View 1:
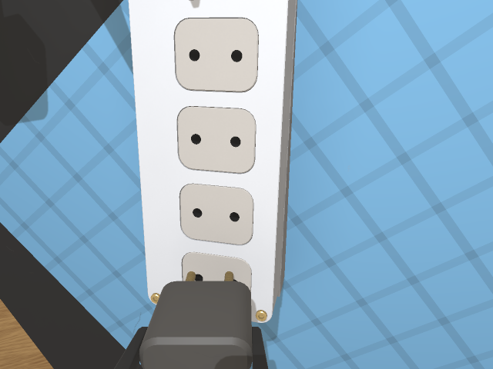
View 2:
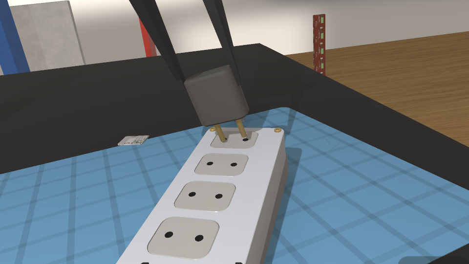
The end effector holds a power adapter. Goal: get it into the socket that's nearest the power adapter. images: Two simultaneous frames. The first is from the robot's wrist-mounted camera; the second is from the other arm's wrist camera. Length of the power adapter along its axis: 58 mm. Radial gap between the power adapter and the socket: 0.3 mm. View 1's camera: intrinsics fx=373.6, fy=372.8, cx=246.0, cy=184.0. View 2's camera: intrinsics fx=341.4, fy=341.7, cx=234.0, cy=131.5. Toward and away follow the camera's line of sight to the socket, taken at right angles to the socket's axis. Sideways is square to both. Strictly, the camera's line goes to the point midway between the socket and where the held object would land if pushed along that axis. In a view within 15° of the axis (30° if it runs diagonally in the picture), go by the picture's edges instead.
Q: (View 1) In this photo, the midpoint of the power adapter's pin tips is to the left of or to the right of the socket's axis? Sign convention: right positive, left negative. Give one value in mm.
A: -4.1
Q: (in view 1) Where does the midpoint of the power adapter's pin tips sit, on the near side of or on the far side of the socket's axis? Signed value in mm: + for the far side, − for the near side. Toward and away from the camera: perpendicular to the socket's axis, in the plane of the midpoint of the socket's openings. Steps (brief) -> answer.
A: View 1: tip at [210, 274], socket at [215, 280]
View 2: tip at [233, 138], socket at [234, 139]
Let g be the gap along the axis, d the offset away from view 1's camera, and s the offset to the right in view 1
s ≈ -4.1 mm
In view 1 it looks -1.3 mm out along the axis: 0.59 g + 0.81 d + 0.01 s = -1.3
In view 2 it looks 0.7 mm out along the axis: 0.88 g + 0.33 d + 0.35 s = 0.7
Solving: g = 4.1 mm, d = -4.6 mm
Final answer: -4.6
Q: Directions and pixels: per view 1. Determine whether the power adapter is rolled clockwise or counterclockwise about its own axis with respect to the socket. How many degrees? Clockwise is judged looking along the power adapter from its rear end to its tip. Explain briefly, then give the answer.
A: Across its tip, its midline runs from [187, 274] to [233, 274]
Matched to the socket, that would run from [187, 274] to [233, 275]
So it's rolled about 1° counterclockwise
Final answer: 1° counterclockwise
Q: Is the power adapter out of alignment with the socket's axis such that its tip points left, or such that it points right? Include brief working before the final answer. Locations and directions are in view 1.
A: Tip at [210, 274]
50 mm back along its center line: [198, 344]
If it were straight, that would be at [169, 341]
The difference has a component of 26.4 px right
At about 2.64 px/mm, that's 26.4 / 2.64 = 10.0 mm
Its rear end leans asin(10.0 / 50) = 12° that way, so its tip points left
Final answer: left
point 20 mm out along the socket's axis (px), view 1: [203, 303]
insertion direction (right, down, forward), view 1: [0.23, -0.29, 0.93]
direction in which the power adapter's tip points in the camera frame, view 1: [0.00, -0.30, 0.95]
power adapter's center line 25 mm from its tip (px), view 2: [223, 111]
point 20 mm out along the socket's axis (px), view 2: [231, 118]
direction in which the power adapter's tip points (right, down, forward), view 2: [0.34, 0.86, 0.39]
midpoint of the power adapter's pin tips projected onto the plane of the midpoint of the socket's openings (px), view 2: [234, 143]
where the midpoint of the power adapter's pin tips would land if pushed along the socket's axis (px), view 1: [212, 270]
